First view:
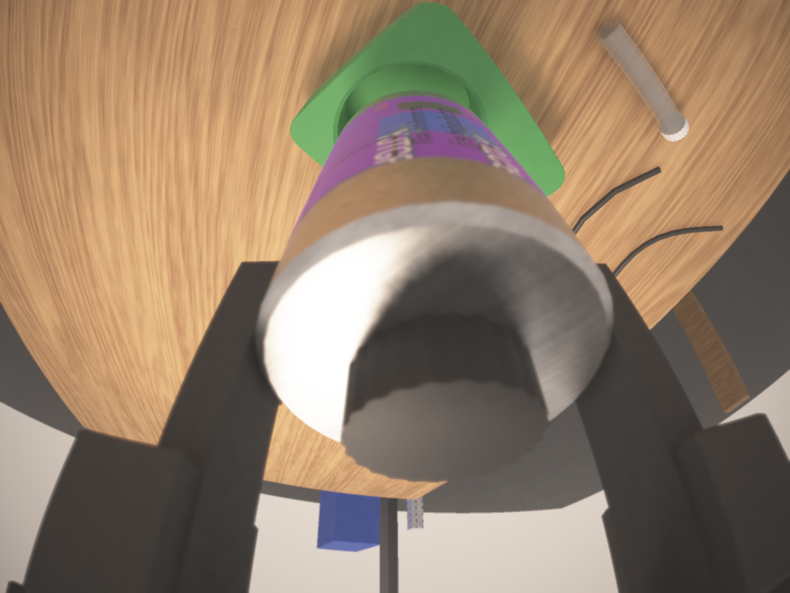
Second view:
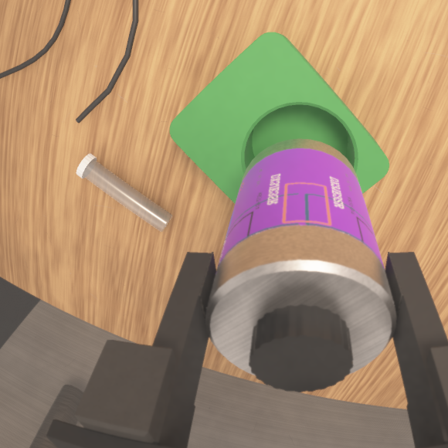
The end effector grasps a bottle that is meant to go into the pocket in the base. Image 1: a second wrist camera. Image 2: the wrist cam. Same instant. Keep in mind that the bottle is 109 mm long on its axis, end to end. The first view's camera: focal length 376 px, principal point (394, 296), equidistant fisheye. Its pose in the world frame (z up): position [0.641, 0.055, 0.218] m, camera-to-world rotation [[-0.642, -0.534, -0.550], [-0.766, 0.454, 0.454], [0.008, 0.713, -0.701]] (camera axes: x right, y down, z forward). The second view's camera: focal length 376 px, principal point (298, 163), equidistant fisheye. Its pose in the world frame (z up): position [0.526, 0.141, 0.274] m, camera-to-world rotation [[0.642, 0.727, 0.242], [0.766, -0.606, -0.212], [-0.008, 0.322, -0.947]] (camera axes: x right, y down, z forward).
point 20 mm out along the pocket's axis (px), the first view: (413, 152)

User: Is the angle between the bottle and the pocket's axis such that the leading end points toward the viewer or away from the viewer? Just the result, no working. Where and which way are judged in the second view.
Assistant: toward

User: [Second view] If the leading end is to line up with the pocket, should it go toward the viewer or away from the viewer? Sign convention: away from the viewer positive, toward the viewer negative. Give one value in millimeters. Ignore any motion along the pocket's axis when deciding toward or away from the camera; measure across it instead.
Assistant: -3.1

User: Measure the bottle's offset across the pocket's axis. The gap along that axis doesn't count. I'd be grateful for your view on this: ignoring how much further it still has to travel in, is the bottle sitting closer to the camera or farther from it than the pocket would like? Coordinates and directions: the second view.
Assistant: farther
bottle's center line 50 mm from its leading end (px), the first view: (423, 236)
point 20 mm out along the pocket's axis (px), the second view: (299, 171)
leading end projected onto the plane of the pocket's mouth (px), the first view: (410, 130)
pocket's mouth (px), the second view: (299, 160)
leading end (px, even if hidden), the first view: (415, 170)
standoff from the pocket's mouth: 45.2 mm
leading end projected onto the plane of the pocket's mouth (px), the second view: (300, 165)
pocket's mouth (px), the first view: (411, 136)

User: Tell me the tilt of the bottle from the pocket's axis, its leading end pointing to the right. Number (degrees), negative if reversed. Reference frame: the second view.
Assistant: -1
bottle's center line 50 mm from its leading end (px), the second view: (300, 249)
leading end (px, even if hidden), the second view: (300, 192)
